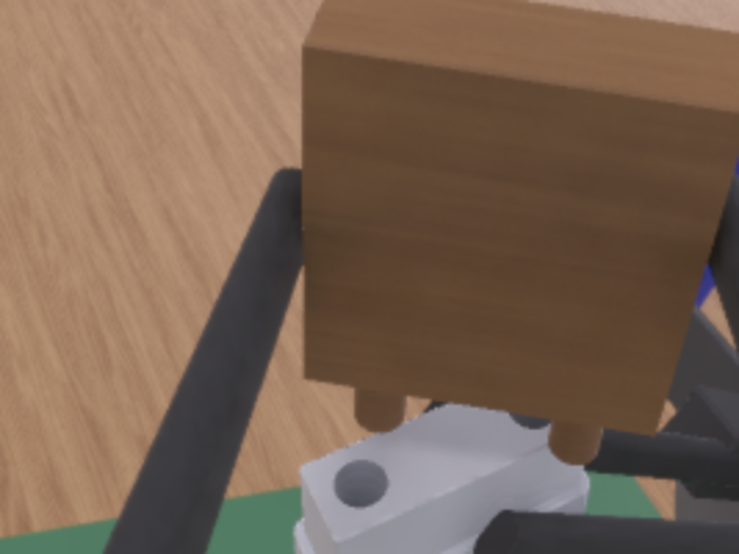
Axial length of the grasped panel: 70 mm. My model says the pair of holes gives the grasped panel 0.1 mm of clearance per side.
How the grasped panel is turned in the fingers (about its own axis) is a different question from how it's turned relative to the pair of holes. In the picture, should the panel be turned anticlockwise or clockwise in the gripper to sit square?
anticlockwise

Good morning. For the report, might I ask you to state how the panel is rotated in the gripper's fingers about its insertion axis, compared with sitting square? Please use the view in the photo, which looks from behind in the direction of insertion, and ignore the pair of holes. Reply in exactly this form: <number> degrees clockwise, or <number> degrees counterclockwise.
6 degrees clockwise

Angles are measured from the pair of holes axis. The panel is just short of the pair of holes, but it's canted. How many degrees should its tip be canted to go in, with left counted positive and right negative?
-2°

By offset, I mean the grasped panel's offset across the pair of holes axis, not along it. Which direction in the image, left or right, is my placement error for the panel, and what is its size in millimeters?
Right, 3.7 mm

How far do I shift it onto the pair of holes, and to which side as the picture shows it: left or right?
3.7 mm to the left

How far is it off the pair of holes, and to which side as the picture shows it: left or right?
3.7 mm to the right

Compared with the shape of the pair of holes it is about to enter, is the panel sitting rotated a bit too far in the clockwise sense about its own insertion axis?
Yes

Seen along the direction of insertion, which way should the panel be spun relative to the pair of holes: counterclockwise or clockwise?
It should be spun counterclockwise.

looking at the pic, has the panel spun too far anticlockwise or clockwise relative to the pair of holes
clockwise
